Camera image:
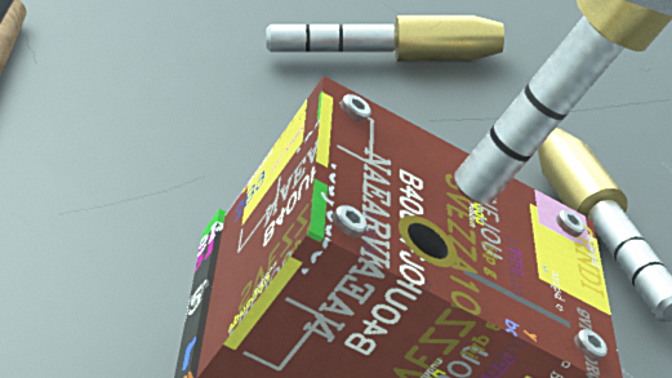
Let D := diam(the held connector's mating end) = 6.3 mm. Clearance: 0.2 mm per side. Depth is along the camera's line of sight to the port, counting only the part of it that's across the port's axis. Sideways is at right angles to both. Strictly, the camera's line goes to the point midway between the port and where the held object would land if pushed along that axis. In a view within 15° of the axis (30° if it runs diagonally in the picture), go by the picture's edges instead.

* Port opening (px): (427, 240)
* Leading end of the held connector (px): (470, 191)
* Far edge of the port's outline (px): (435, 231)
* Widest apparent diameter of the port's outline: 49 px
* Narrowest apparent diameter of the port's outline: 24 px
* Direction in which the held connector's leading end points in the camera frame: [-0.48, 0.68, 0.55]
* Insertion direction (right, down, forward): [-0.48, 0.68, 0.55]
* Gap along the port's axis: 10 mm
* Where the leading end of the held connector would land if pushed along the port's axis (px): (428, 241)
